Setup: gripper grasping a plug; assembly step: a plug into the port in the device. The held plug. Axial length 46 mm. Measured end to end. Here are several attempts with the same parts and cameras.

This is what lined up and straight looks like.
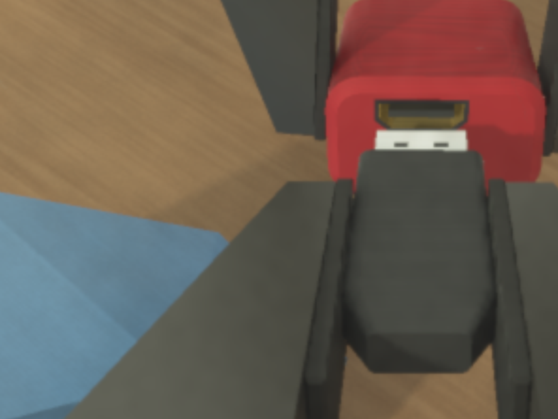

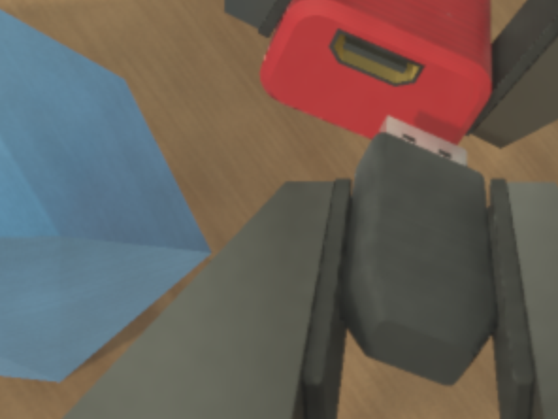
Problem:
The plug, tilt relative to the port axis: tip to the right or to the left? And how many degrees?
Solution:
2° left

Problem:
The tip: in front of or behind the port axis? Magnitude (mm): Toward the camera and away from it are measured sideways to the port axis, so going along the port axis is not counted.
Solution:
6 mm behind

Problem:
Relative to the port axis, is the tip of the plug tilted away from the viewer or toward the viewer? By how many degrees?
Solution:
9° away

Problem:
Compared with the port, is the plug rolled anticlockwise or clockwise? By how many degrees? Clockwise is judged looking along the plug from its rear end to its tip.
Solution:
1° clockwise
